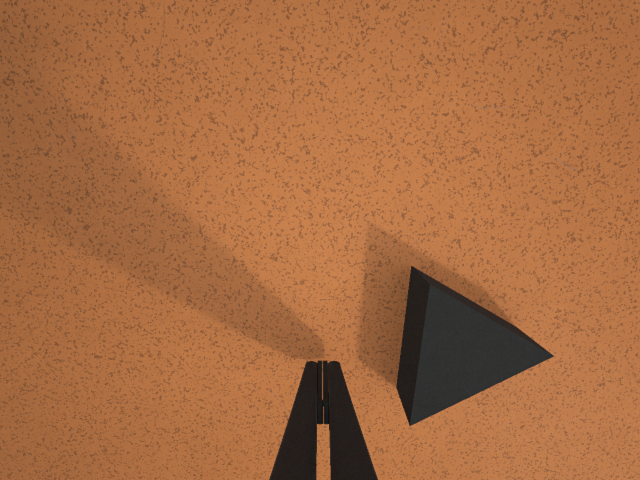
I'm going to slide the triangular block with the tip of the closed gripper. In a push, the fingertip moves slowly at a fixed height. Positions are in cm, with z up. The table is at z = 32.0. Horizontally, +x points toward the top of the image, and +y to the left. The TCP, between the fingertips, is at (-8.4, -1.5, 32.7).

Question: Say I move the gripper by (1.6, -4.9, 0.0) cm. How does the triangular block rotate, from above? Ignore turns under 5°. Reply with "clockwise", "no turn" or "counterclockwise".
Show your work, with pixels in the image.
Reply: The push goes from (322, 368) to (425, 340).
In the image, it goes mostly right.
The center of mass is at (451, 342). Projected to the push's height, it's at (446, 336).
The push's line passes through the center of mass.
Pushing right, through the center of mass, slides it with almost no turn.
Answer: no turn
